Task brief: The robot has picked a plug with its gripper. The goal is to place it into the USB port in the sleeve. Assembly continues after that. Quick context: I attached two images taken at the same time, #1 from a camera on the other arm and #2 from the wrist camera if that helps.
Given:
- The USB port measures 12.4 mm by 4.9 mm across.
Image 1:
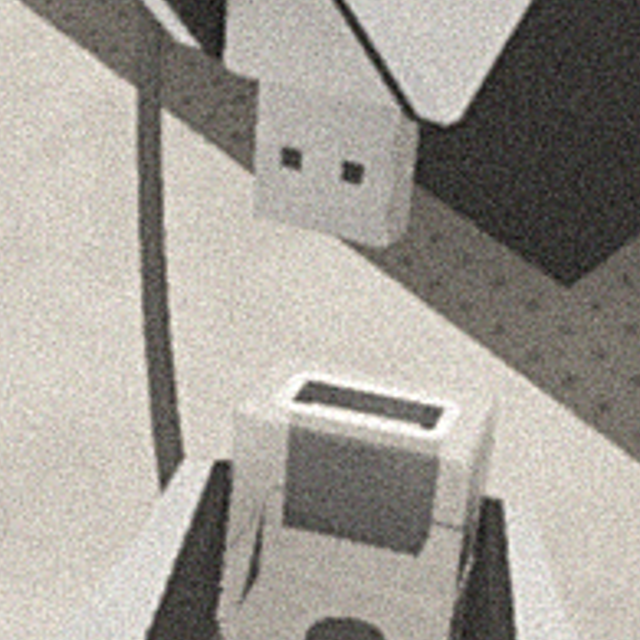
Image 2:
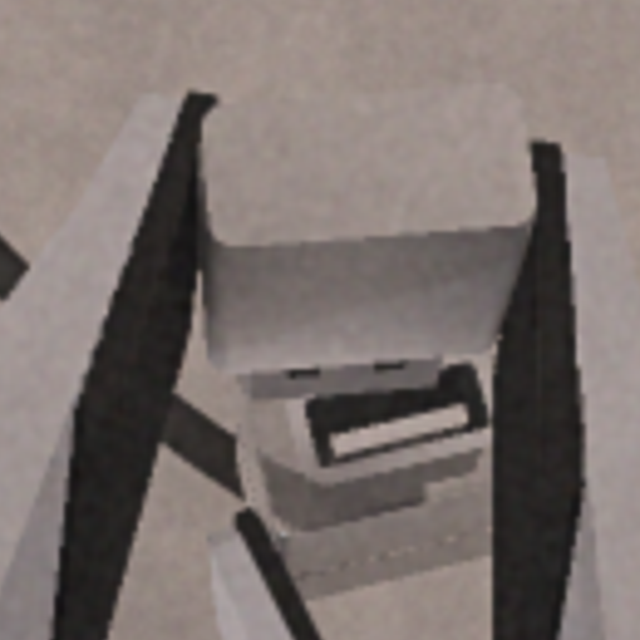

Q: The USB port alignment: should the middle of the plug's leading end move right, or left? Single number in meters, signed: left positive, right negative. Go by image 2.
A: -0.0044

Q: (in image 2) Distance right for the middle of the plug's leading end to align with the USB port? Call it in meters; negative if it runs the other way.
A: 0.0044

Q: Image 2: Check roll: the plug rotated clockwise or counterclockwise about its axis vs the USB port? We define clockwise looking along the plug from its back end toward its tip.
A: clockwise

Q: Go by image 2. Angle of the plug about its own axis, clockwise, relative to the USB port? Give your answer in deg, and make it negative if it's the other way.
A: 8.9

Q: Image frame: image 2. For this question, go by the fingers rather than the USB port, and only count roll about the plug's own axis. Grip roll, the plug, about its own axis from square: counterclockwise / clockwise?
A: counterclockwise

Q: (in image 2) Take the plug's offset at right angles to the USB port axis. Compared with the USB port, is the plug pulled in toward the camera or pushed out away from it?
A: Pulled in

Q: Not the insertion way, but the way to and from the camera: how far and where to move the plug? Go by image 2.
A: 1.8 mm farther from the camera
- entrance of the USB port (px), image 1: (368, 404)
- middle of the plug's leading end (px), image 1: (328, 224)
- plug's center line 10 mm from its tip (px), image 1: (338, 105)
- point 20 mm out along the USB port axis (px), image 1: (390, 179)
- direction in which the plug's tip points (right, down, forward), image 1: [-0.08, 0.90, 0.42]
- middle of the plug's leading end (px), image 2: (339, 360)
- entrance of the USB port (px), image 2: (397, 414)
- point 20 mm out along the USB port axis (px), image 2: (417, 323)
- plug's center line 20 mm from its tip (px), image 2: (354, 256)
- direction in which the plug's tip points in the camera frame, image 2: [-0.03, 0.48, 0.88]
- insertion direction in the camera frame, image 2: [-0.02, 0.49, 0.87]
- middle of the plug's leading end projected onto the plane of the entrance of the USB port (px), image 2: (330, 426)
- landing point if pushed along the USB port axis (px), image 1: (315, 392)

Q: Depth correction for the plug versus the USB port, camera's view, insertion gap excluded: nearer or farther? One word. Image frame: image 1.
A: nearer

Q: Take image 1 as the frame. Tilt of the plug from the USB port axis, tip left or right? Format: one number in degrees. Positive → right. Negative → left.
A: 0.1
